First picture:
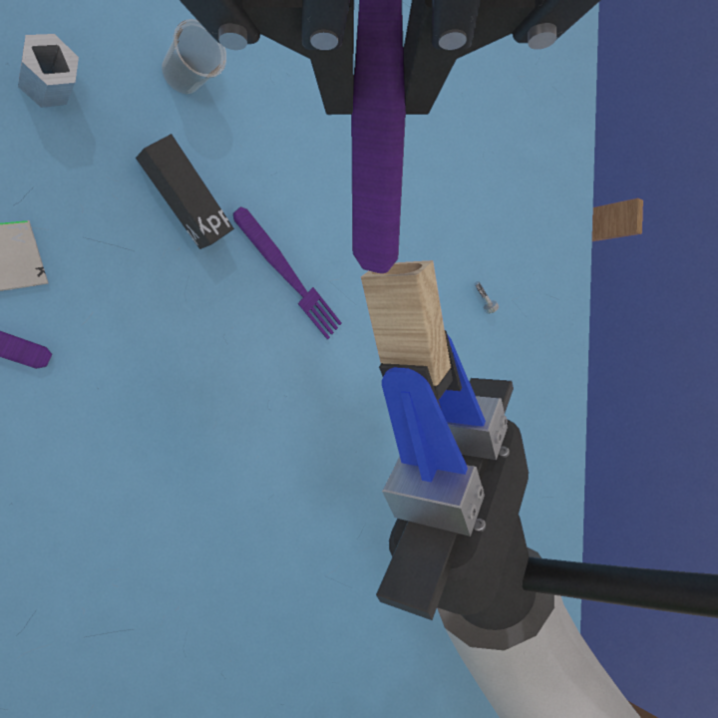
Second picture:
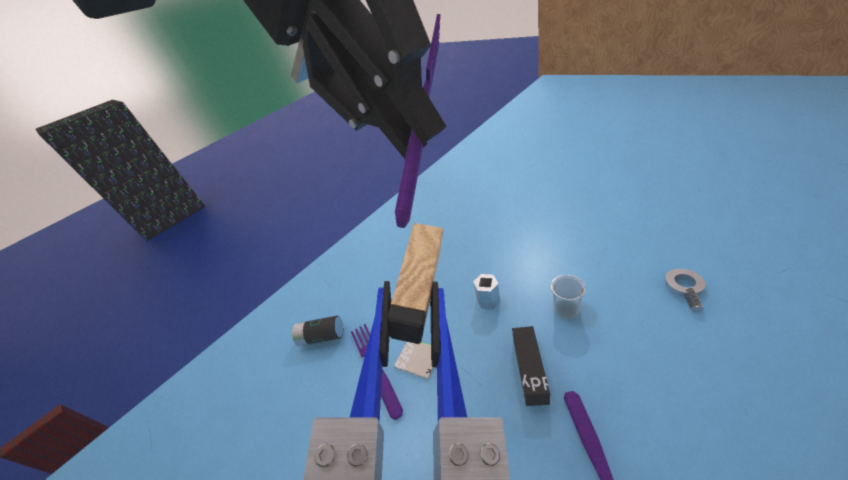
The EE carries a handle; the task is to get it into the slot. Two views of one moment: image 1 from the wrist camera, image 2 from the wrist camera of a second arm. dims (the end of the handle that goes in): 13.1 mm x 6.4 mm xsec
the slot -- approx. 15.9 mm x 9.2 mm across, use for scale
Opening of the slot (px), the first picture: [396, 269]
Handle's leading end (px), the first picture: [374, 268]
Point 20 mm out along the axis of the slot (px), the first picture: [383, 200]
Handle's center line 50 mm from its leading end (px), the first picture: [379, 56]
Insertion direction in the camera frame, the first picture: [0.22, 0.88, 0.43]
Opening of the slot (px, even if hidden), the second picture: [427, 239]
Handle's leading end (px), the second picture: [400, 224]
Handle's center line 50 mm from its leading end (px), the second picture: [419, 129]
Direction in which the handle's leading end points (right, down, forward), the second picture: [-0.15, 0.93, -0.33]
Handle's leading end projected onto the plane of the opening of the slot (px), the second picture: [398, 233]
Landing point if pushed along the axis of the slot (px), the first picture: [378, 284]
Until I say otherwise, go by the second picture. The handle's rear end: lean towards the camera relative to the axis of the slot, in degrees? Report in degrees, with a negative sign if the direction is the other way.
16
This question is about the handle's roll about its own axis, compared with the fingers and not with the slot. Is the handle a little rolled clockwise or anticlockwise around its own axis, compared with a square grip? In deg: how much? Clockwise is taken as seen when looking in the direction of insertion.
Clockwise, 29 degrees
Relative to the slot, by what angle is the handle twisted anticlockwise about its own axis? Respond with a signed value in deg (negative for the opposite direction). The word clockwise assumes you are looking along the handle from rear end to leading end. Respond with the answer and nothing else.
1
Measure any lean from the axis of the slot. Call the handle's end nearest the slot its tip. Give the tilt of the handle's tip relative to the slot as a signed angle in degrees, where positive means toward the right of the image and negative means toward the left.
+5°
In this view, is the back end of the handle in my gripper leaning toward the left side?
Yes
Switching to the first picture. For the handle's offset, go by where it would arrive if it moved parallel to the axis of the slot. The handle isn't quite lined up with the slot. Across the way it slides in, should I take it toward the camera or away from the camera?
away
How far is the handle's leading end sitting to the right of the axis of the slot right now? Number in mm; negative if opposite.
-6.0
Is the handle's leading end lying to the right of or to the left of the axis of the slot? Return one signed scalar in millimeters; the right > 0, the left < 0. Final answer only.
-6.0
